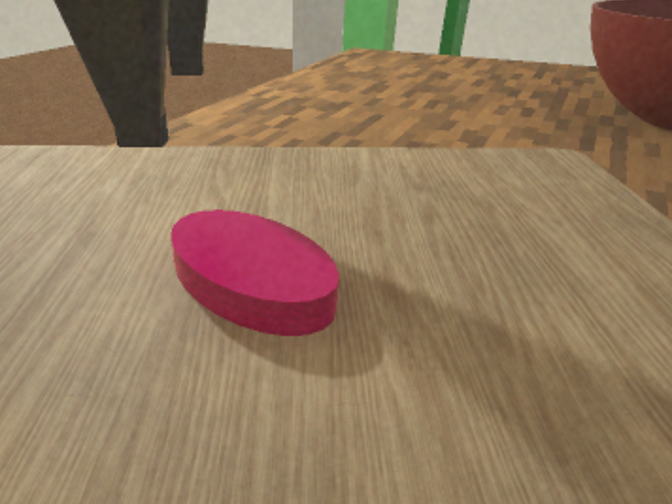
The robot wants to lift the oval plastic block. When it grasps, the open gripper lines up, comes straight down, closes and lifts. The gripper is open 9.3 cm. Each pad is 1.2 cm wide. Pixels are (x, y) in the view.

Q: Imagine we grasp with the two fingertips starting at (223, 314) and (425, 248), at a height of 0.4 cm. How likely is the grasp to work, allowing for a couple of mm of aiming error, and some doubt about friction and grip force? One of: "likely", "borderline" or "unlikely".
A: borderline
